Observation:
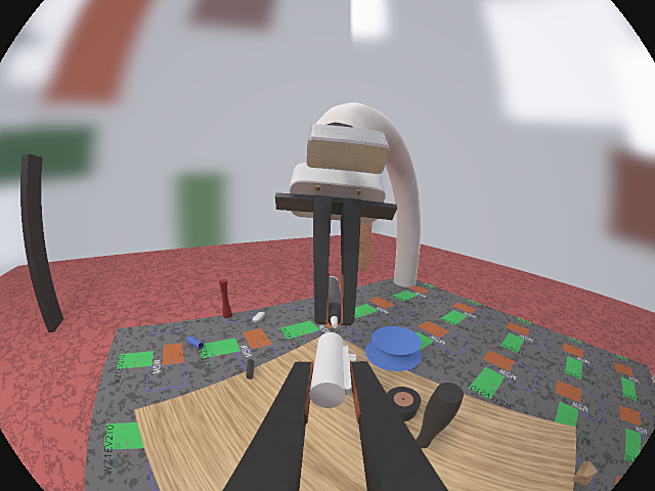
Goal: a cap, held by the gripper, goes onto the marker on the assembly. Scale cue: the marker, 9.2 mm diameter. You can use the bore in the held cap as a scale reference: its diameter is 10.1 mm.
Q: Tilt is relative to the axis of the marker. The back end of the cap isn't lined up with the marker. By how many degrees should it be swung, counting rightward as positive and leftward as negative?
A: +2°
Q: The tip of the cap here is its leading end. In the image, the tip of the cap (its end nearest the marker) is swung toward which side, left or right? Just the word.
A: right
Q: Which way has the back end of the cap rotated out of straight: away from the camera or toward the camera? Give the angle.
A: Away from the camera, 2°
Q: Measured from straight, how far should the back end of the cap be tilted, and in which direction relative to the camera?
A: 2°, toward the camera
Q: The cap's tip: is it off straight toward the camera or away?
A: Toward, by 2°.
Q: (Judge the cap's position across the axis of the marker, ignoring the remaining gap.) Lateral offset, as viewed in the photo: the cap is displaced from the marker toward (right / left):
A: Left
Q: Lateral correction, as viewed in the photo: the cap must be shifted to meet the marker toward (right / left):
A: Right
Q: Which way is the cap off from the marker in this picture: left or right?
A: left
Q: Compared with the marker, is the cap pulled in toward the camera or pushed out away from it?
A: Pushed out
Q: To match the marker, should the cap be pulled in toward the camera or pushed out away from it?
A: Pulled in
